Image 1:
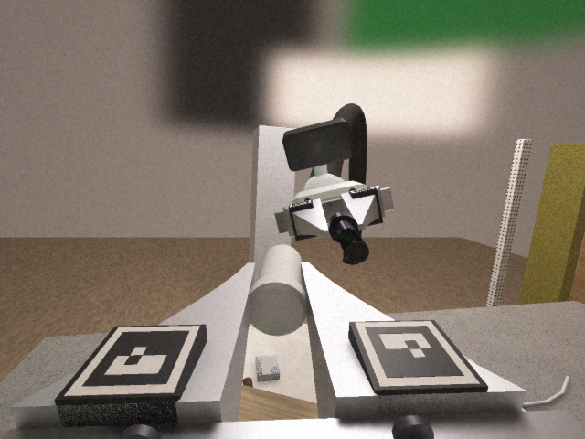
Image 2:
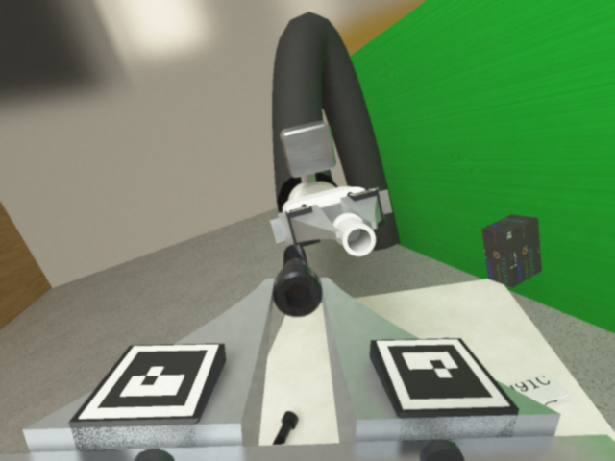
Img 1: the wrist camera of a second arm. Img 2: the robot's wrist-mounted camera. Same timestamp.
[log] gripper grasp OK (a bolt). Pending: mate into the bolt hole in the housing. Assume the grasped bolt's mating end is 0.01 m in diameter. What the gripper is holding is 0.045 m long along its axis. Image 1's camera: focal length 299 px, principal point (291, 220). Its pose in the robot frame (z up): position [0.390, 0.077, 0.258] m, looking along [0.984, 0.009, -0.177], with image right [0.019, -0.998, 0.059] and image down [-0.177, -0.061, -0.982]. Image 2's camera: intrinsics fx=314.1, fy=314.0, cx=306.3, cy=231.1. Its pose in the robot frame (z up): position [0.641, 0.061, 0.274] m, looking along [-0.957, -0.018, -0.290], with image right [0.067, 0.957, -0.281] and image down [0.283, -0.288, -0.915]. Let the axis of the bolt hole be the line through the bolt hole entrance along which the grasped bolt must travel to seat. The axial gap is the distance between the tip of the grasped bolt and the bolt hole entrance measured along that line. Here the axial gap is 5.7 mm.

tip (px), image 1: (357, 252)
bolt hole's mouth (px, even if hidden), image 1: (282, 262)
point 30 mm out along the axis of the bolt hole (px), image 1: (285, 236)
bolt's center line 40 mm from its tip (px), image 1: (342, 227)
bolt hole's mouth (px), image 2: (359, 240)
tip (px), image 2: (294, 254)
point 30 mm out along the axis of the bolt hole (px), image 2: (375, 256)
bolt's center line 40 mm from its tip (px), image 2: (297, 290)
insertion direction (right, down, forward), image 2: [-0.03, -0.17, 0.99]
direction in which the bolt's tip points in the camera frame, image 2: [-0.06, -0.22, 0.97]
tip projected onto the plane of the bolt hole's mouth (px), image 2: (294, 251)
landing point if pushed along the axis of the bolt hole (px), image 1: (360, 258)
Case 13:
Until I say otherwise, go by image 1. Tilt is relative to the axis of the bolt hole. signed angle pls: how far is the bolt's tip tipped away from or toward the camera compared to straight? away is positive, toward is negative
-3°
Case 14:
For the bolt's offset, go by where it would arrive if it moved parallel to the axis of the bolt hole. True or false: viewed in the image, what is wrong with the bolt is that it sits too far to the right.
True
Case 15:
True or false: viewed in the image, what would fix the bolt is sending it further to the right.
False
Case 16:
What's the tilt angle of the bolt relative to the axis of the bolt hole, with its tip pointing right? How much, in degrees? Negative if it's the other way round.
2
